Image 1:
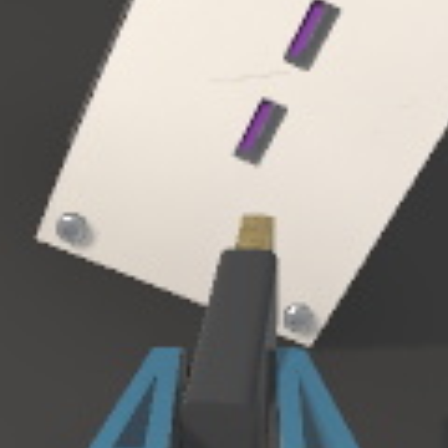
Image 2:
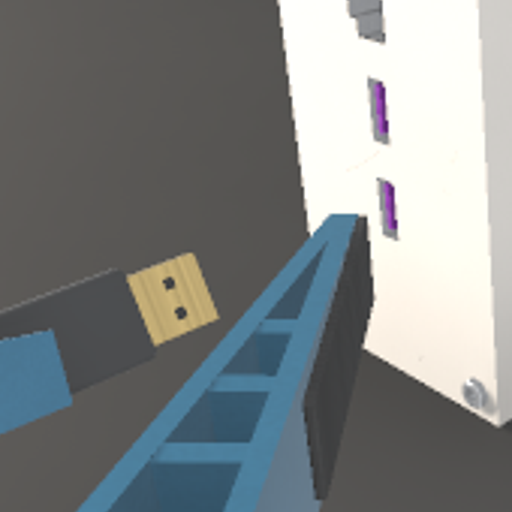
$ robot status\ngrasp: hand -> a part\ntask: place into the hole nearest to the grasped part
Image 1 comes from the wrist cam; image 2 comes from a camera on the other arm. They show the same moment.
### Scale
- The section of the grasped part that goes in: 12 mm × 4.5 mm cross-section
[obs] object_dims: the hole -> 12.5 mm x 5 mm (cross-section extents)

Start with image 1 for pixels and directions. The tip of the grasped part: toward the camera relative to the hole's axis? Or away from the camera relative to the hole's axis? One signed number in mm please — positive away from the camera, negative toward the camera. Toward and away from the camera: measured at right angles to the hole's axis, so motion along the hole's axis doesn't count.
0.0

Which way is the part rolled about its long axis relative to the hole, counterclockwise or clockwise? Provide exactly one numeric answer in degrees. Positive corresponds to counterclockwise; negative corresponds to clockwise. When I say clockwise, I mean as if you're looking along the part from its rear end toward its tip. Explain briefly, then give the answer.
Across its tip, its midline runs from (242, 250) to (274, 252)
Matched to the hole, that would run from (244, 245) to (273, 258)
So it's rolled about 25° counterclockwise
Answer: 25

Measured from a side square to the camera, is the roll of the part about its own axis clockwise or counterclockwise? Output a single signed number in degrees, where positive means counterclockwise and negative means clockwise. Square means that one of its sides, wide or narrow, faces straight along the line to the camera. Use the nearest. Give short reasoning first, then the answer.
Across its tip, its midline runs from (242, 250) to (274, 252)
Square to the camera, that would run from (242, 248) to (274, 254)
So it's rolled about 9° counterclockwise
Answer: 9

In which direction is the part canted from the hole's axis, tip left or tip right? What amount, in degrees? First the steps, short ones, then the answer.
Tip at (258, 251)
30 mm back along its center line: (232, 383)
If it were straight, that would be at (255, 384)
The difference has a component of 22.5 px left
At about 8.59 px/mm, that's 22.5 / 8.59 = 2.6 mm
Its rear end leans asin(2.6 / 30) = 5° that way, so its tip points right
Answer: Right, 5°
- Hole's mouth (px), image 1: (260, 132)
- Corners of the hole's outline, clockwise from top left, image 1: (262, 96), (289, 108), (258, 167), (232, 156)
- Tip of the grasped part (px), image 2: (202, 286)
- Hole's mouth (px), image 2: (387, 209)
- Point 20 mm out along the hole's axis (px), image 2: (302, 244)
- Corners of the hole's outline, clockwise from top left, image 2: (376, 176), (393, 183), (398, 242), (382, 234)
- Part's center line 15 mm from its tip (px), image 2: (117, 320)
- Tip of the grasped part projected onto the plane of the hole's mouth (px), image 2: (388, 209)
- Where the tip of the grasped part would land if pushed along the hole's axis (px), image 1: (261, 132)
